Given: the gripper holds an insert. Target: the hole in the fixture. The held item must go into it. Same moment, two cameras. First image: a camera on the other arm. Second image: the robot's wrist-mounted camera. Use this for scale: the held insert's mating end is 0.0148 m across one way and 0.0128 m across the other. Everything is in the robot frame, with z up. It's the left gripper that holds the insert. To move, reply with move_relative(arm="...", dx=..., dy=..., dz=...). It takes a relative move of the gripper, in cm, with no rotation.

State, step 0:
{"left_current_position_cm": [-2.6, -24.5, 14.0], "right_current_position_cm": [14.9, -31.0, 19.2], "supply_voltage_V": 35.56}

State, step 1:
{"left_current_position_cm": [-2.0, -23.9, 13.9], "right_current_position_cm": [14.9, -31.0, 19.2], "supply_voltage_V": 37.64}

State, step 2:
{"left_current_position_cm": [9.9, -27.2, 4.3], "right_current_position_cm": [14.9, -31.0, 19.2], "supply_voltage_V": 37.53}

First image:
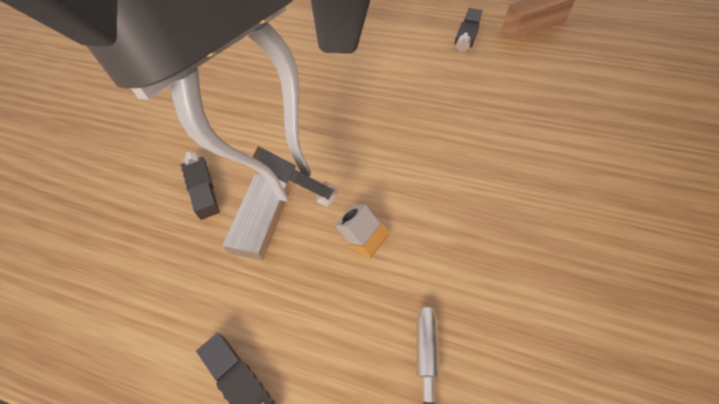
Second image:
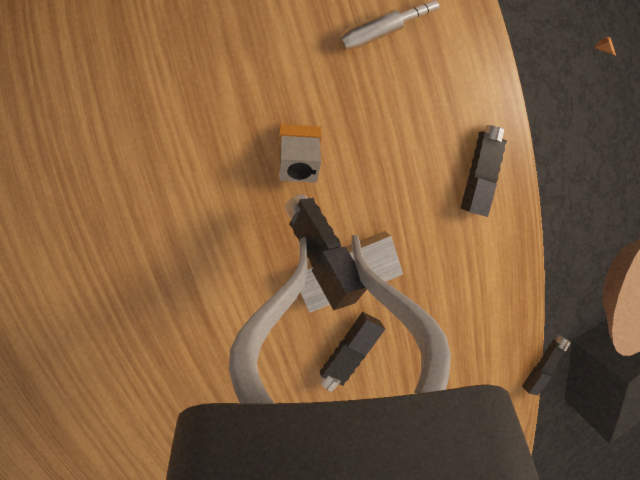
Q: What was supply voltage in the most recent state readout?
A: 37.53 V

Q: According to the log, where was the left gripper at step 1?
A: [-2.0, -23.9, 13.9]

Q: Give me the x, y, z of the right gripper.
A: [14.9, -31.0, 19.2]

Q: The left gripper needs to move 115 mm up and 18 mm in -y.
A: move_relative(arm="left", dx=0.0, dy=-1.8, dz=11.5)
